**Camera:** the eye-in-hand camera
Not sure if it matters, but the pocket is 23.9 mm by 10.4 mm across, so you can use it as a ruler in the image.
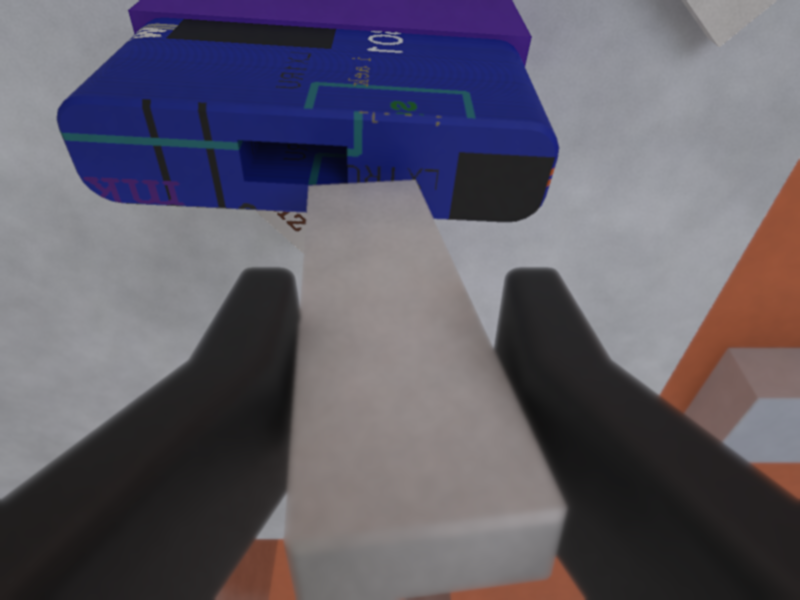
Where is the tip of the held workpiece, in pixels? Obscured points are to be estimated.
(363, 202)
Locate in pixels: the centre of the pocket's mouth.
(294, 164)
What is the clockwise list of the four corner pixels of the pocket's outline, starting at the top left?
(237, 139), (347, 146), (347, 187), (244, 181)
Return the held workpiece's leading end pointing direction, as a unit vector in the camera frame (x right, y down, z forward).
[-0.12, -0.52, 0.85]
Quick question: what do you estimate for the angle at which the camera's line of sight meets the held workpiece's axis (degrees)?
21 deg
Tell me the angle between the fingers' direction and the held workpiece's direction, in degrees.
10 deg
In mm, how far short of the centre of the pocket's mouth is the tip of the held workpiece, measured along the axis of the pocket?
6.9 mm
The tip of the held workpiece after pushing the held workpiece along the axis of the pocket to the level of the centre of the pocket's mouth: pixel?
(364, 186)
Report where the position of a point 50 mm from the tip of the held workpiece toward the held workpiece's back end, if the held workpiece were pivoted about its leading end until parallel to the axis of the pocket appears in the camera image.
(348, 385)
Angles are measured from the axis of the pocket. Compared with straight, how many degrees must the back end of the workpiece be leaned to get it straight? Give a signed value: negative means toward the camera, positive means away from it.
+14°
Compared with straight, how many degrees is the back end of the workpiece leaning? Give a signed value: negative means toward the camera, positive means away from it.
-14°
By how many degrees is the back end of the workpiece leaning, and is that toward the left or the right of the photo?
4°, toward the right.
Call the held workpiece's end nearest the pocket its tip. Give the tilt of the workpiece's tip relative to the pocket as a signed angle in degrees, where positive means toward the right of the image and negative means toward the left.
-4°
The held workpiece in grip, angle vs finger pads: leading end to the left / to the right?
left
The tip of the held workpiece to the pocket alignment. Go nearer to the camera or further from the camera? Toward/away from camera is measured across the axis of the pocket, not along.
nearer
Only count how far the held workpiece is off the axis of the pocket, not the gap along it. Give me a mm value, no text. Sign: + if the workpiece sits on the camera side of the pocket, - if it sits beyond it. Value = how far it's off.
-1.8
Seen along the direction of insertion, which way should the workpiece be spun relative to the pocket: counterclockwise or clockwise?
It should be spun clockwise.
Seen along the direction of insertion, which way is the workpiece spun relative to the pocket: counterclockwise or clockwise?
It's spun counterclockwise.
